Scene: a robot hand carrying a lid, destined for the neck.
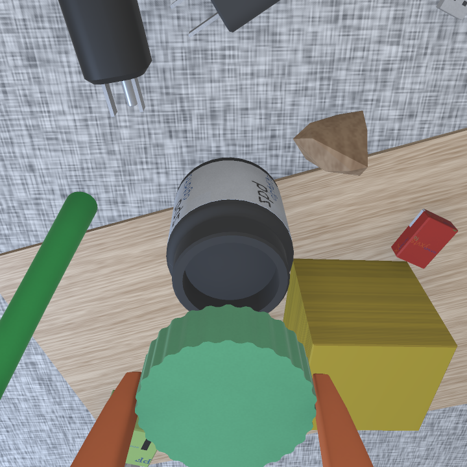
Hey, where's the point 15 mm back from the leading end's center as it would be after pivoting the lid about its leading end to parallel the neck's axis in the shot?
(227, 410)
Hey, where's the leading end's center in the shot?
(226, 372)
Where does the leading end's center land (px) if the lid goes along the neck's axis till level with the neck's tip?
(225, 287)
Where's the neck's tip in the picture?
(231, 282)
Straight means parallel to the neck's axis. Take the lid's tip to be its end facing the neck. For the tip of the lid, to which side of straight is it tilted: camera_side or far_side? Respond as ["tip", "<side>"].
["tip", "far_side"]
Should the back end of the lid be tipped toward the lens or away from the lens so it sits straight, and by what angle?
Away from the lens, 7°
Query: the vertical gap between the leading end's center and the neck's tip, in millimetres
44.6 mm
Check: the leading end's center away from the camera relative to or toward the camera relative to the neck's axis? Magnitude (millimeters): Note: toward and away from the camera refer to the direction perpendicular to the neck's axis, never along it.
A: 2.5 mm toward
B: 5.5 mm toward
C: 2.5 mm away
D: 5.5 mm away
C
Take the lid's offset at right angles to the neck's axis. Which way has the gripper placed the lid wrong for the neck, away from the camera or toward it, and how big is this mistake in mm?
Away from the camera, 2.5 mm.
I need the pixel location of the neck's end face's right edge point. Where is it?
(287, 281)
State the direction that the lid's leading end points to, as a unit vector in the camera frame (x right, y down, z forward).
[0.00, -0.43, 0.90]
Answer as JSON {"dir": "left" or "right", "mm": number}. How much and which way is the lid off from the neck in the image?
{"dir": "left", "mm": 2.7}
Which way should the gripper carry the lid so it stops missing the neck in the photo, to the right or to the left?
It should carry it to the right.
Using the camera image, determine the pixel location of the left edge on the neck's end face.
(174, 284)
